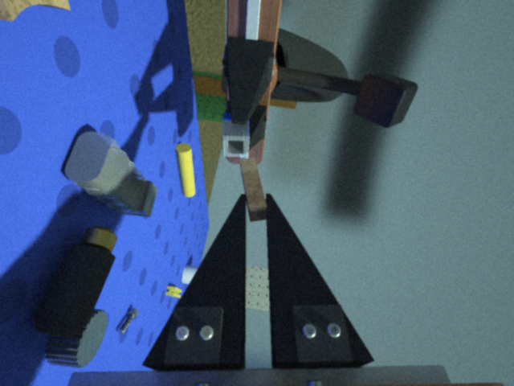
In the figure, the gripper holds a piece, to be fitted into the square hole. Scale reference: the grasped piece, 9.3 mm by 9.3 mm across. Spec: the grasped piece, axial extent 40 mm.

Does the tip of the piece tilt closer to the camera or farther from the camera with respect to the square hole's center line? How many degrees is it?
0°
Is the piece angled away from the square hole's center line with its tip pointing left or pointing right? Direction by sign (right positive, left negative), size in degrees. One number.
-7
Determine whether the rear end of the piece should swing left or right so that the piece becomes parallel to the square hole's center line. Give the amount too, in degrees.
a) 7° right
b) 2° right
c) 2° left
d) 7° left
d
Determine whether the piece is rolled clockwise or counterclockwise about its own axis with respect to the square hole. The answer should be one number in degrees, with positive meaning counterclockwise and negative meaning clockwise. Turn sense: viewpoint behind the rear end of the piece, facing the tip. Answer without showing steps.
5
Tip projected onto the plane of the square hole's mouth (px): [247, 161]
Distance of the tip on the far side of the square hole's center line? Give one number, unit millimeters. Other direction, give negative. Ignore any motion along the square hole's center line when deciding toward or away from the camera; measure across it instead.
11.8
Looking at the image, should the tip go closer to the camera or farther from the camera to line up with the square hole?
Closer
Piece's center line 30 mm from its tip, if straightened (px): [249, 201]
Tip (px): [247, 163]
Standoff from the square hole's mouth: 1.8 mm
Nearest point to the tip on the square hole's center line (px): [235, 149]
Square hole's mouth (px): [235, 147]
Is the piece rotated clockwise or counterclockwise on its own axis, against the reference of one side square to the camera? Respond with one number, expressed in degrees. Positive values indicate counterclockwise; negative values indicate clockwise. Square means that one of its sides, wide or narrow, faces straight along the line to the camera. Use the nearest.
-7
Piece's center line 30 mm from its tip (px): [255, 201]
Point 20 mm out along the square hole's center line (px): [235, 171]
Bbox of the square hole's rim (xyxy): [227, 140, 244, 153]
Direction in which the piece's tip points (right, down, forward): [-0.17, -0.76, 0.63]
